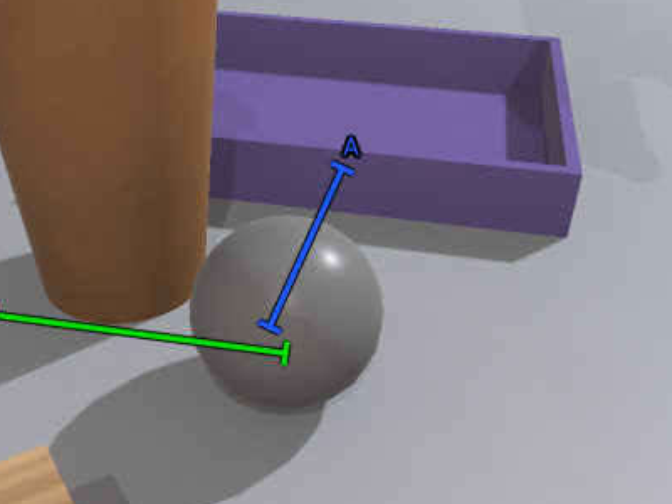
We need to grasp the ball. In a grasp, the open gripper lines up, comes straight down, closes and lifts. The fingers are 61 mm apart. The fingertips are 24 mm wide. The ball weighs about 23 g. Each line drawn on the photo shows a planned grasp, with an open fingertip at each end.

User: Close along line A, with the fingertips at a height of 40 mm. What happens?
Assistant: It slips out of the fingers as they lift.
